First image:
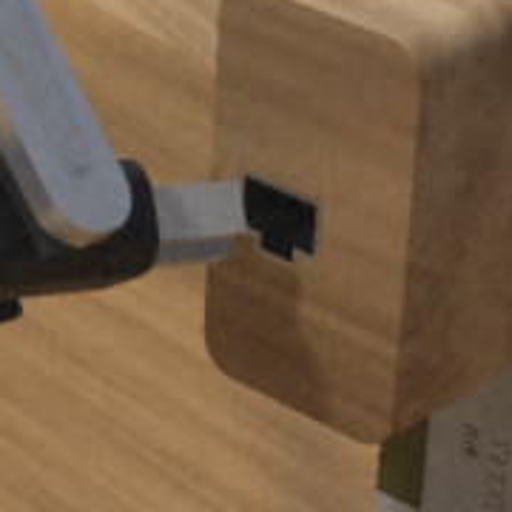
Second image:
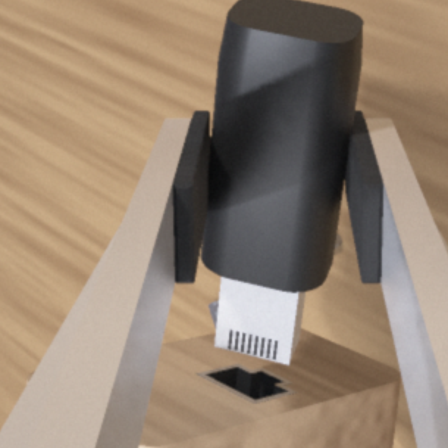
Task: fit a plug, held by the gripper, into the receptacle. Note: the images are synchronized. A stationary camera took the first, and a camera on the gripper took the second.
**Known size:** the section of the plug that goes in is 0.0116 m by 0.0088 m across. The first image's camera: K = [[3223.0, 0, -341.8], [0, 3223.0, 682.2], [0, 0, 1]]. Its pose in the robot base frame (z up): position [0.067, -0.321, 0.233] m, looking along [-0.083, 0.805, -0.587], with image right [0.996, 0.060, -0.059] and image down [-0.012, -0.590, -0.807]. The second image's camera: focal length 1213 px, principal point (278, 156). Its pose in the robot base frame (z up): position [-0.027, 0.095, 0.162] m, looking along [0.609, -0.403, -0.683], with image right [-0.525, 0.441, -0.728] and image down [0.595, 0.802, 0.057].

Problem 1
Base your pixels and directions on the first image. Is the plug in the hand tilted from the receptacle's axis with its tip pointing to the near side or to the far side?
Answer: near side

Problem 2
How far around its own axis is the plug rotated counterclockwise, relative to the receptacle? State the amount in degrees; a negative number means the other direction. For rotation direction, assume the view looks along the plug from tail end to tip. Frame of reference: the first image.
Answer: 34

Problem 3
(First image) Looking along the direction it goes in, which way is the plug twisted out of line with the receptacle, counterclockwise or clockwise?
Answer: It's twisted 34° counterclockwise out of line.
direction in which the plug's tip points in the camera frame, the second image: [-0.10, 0.88, 0.46]
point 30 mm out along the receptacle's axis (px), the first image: (108, 298)
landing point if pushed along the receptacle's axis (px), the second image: (252, 392)
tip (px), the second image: (257, 344)
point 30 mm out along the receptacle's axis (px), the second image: (263, 195)
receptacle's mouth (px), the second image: (246, 383)

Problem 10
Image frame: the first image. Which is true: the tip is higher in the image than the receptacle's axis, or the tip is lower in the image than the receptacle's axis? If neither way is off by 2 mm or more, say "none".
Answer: higher

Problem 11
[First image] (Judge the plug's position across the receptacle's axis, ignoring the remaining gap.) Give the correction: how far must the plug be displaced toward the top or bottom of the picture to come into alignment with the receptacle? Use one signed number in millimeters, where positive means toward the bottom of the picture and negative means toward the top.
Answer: +3 mm
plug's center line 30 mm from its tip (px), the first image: (13, 234)
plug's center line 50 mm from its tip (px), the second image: (293, 39)

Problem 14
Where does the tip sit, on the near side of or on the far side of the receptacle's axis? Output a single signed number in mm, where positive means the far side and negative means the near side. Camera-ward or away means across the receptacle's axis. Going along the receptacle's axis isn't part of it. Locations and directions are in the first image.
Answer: 2

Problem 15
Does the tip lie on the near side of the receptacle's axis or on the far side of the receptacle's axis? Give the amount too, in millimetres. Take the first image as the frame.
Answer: far side, 2 mm
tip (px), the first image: (217, 215)
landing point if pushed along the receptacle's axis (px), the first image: (260, 195)
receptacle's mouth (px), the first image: (279, 215)
